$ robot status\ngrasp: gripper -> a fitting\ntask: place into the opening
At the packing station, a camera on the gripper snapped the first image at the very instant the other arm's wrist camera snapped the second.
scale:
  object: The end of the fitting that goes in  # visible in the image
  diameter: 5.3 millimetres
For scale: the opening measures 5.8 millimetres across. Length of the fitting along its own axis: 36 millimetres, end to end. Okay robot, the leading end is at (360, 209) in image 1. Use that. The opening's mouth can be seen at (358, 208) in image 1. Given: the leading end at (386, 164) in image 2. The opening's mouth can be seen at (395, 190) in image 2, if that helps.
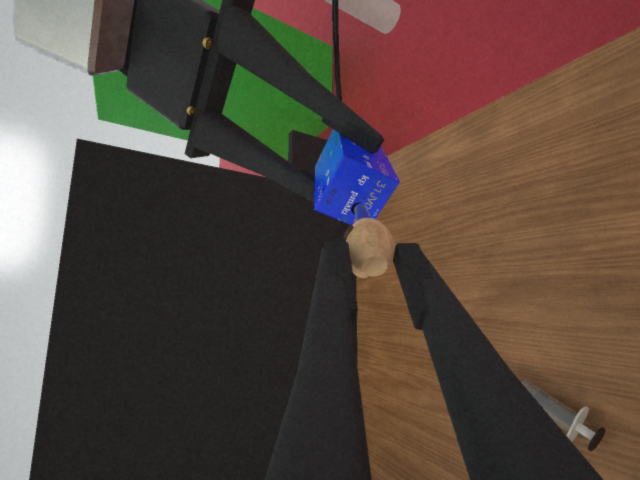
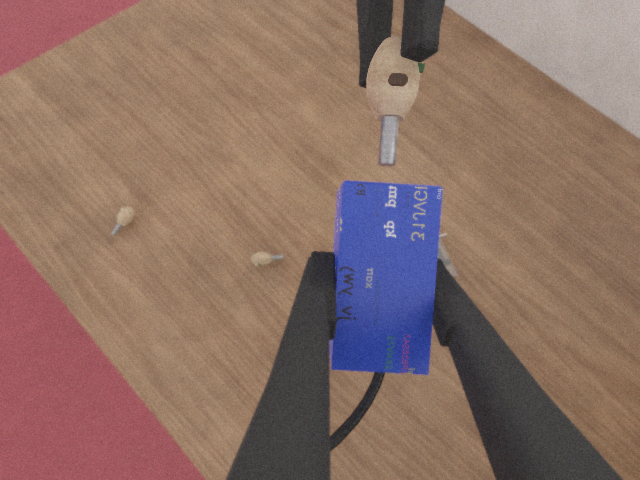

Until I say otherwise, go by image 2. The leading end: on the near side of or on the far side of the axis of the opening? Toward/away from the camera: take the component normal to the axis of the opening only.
Near side
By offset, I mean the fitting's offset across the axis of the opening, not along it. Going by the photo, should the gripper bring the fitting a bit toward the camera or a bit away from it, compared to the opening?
A bit away from the camera, 2.3 mm.
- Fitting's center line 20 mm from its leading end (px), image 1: (367, 236)
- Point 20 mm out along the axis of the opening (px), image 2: (399, 125)
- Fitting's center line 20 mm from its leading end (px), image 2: (391, 98)
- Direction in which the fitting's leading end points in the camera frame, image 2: [-0.06, 1.00, 0.05]
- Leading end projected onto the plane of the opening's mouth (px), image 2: (385, 189)
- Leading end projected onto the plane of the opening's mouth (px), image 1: (358, 200)
